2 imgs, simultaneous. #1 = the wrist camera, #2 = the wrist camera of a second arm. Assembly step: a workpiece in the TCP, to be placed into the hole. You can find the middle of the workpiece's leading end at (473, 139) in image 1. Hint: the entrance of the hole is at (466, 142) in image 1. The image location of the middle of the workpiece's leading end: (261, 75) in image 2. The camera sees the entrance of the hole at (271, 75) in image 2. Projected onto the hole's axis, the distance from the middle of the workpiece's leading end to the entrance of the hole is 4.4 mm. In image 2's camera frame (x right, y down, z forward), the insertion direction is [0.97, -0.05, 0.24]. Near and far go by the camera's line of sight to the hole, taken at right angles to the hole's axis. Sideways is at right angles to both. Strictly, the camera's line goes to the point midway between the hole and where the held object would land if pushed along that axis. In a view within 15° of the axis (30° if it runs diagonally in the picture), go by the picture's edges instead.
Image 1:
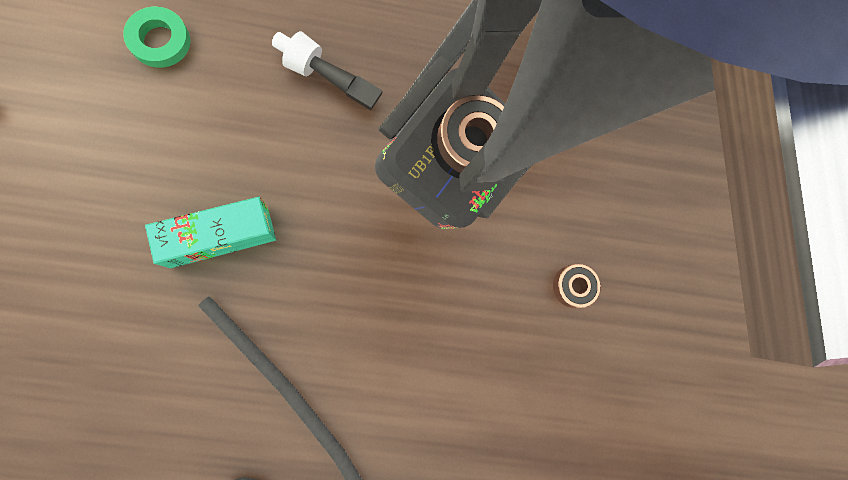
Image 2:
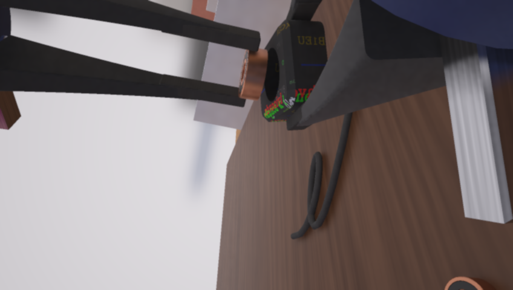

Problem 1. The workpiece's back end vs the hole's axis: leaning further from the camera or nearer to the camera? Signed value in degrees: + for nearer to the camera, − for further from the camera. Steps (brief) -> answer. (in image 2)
Leading end at (261, 75)
10 mm back along its center line: (237, 71)
If it were straight, that would be at (237, 75)
The difference has a component of 0.5 px further from the camera
At about 0.47 px/mm, that's 0.5 / 0.47 = 1.1 mm
Its back end leans asin(1.1 / 10) = 6° that way, so its leading end points nearer to the camera
Answer: -6

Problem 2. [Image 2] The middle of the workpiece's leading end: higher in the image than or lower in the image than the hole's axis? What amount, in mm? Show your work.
Leading end at (261, 75), hole at (271, 75)
Gap along the axis ≈ 4.4 mm
Pushed straight in, it lands at (271, 75)
Its miss has a component of 0.5 px toward the bottom of the picture
Scale that way ≈ 2.47 px/mm
Offset = 0.5 / 2.47 = 0.2 mm
Answer: lower, 0.2 mm

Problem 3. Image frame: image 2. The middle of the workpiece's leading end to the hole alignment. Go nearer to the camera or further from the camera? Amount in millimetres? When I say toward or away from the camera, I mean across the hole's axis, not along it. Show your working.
Image 2: leading end at (261, 75), hole at (271, 75)
Image 1: leading end at (473, 139), hole at (466, 142)
Let g be the gap along the axis, d the offset away from image 2's camera, and s the offset downward in image 2
s ≈ 0.2 mm
In image 2 it looks 4.1 mm out along the axis: 0.96 g + 0.3 d = 4.1
In image 1 it looks 2.1 mm out along the axis: 0.42 g - 0.9 d + 0.08 s = 2.1
Solving: g = 4.4 mm, d = -0.3 mm
Answer: further, 0.3 mm
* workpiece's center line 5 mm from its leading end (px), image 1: (477, 134)
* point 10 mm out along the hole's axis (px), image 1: (480, 135)
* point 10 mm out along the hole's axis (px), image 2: (247, 75)
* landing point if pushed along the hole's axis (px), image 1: (467, 142)
